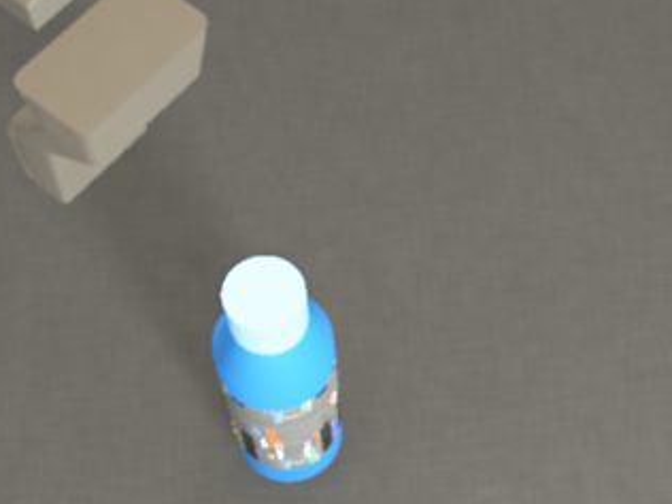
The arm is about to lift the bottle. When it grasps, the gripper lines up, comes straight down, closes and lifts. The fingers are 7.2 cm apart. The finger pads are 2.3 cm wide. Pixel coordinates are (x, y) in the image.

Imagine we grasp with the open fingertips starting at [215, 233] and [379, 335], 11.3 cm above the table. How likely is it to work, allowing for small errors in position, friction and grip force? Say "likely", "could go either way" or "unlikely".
could go either way
